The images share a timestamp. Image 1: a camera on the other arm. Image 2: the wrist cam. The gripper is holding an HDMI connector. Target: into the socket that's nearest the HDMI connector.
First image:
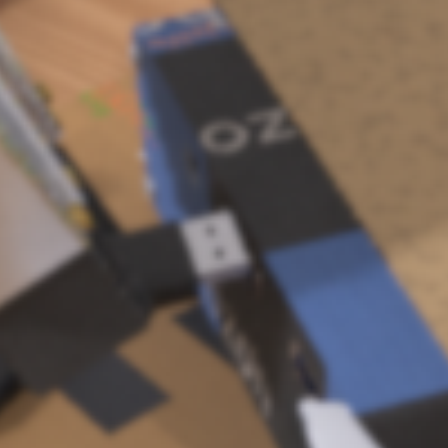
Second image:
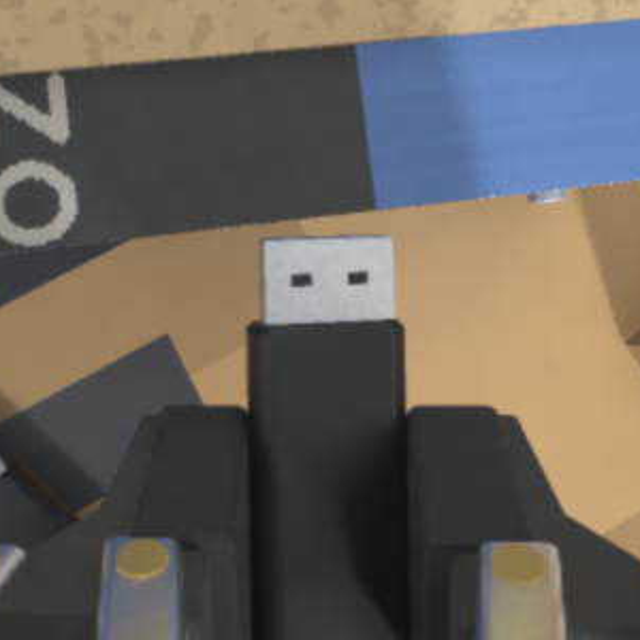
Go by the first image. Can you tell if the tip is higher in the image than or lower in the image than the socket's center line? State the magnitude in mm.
higher, 3.8 mm
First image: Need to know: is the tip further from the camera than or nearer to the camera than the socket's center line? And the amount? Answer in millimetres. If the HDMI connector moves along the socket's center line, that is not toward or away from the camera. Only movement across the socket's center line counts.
nearer, 9.5 mm
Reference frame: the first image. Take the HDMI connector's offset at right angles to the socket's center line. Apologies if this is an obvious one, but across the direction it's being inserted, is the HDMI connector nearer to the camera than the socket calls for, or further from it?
nearer
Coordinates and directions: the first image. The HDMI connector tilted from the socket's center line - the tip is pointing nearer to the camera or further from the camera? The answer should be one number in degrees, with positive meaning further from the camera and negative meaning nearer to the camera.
-7
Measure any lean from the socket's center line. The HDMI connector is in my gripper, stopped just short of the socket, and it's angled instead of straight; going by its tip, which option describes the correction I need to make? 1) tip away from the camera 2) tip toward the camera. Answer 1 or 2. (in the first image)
1
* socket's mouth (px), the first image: [245, 267]
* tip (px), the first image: [240, 245]
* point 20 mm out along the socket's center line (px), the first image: [138, 293]
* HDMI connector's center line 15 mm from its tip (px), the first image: [156, 266]
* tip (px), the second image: [323, 237]
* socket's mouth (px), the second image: [260, 223]
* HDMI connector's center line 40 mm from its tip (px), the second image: [330, 615]
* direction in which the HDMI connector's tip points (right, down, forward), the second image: [-0.02, -1.00, 0.04]
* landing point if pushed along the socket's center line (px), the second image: [320, 216]
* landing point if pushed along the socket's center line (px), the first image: [252, 242]
